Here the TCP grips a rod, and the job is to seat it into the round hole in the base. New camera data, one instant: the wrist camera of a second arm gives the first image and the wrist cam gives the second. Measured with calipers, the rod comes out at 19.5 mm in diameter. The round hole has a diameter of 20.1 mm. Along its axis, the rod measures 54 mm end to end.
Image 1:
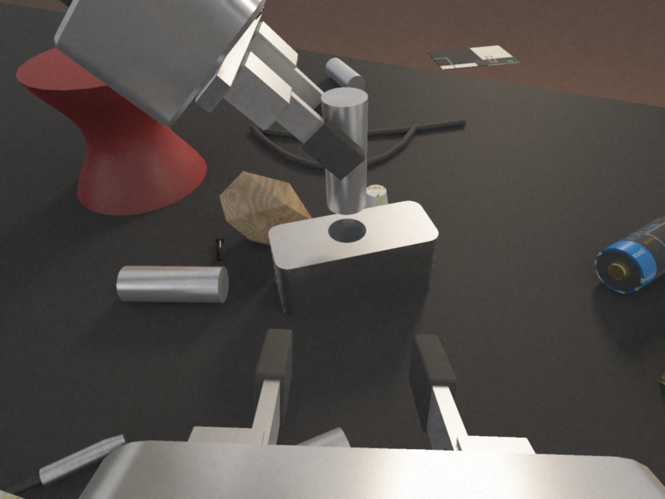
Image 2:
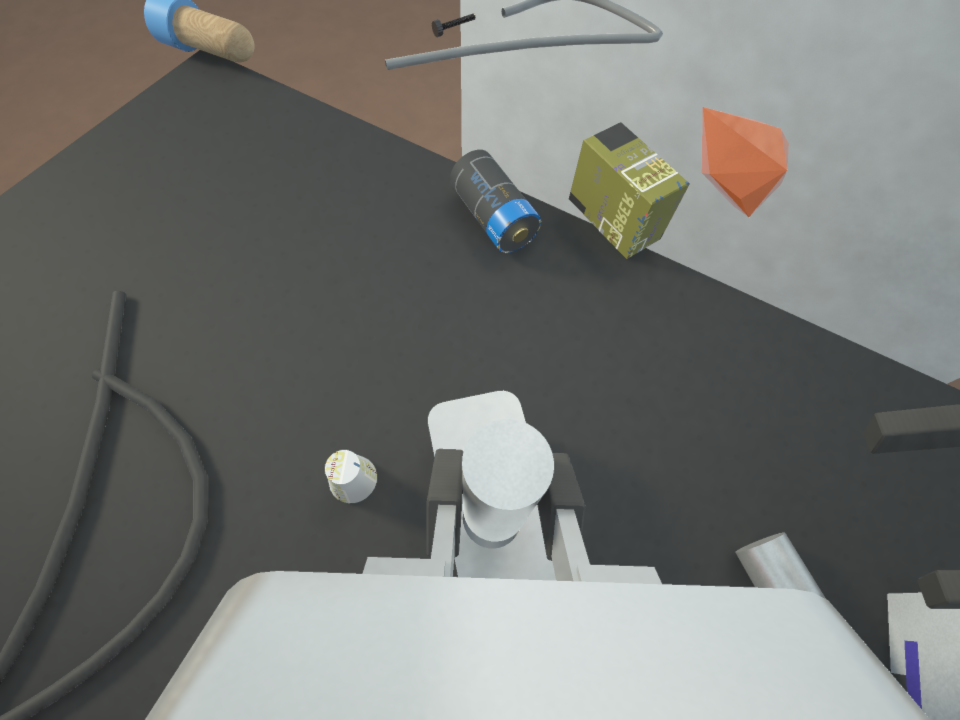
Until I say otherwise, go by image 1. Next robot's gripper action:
It's lined up and straight, so push it straight in.
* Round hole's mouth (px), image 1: (347, 230)
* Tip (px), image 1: (346, 203)
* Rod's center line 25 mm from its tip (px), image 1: (345, 158)
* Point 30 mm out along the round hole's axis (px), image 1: (346, 181)
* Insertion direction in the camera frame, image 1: [0.04, 0.74, 0.67]
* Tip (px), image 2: (494, 508)
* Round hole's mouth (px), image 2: (492, 517)
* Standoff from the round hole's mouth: 1.75 cm
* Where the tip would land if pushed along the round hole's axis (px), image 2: (492, 517)
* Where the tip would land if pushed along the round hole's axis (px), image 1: (347, 230)
